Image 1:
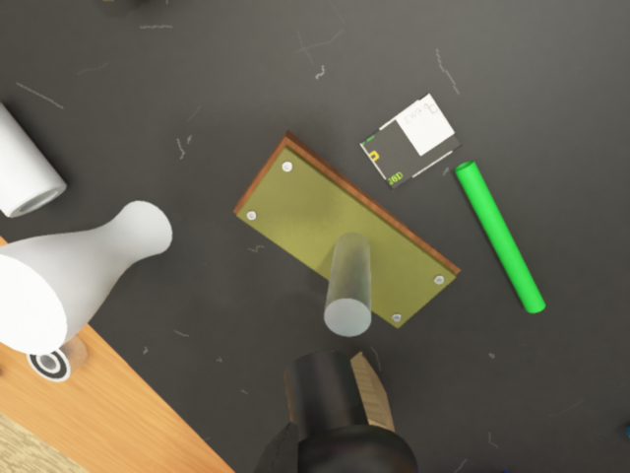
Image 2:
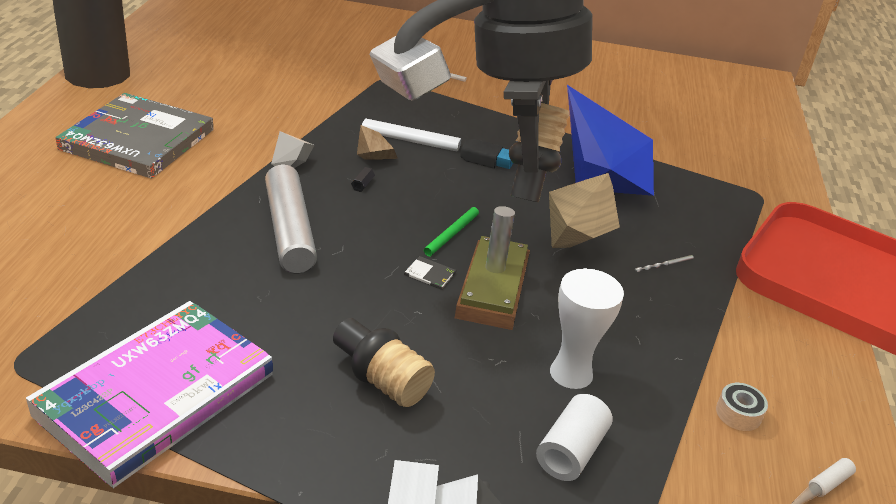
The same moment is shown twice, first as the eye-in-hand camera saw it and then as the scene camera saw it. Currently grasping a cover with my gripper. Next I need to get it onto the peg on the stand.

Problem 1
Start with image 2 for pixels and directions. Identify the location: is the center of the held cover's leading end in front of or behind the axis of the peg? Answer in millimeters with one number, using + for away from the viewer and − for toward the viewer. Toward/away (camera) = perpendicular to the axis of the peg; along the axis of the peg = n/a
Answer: -1.6
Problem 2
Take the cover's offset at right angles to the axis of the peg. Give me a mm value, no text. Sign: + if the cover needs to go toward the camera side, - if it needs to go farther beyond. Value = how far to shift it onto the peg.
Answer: -1.6
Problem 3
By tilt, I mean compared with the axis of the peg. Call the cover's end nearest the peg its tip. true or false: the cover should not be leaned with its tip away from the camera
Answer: false
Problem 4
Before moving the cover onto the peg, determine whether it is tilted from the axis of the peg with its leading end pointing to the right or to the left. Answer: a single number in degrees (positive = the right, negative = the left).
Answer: -4
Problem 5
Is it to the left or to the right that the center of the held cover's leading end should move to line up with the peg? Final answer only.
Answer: Left
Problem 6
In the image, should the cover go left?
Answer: Yes
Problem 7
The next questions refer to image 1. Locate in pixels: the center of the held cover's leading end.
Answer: [317, 368]
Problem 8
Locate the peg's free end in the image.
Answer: [347, 317]
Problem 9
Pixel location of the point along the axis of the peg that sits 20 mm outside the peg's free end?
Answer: [344, 361]
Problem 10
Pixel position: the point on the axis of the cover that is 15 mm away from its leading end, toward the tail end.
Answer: [328, 416]
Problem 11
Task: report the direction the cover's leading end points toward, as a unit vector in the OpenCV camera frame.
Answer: [-0.21, -0.68, 0.71]
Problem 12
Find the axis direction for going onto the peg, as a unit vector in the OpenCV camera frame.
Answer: [0.12, -0.44, 0.89]
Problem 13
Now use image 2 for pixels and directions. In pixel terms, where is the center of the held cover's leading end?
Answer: [524, 198]
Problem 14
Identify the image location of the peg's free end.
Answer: [504, 211]
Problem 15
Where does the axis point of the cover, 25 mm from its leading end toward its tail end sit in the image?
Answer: [532, 165]
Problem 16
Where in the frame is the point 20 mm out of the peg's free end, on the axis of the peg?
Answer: [508, 187]
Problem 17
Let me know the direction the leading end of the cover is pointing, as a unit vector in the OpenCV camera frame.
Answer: [-0.23, 0.97, 0.11]
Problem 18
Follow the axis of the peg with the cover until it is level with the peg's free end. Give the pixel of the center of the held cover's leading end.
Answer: [521, 215]
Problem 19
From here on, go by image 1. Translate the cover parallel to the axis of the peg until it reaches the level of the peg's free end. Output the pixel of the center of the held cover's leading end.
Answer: [321, 339]
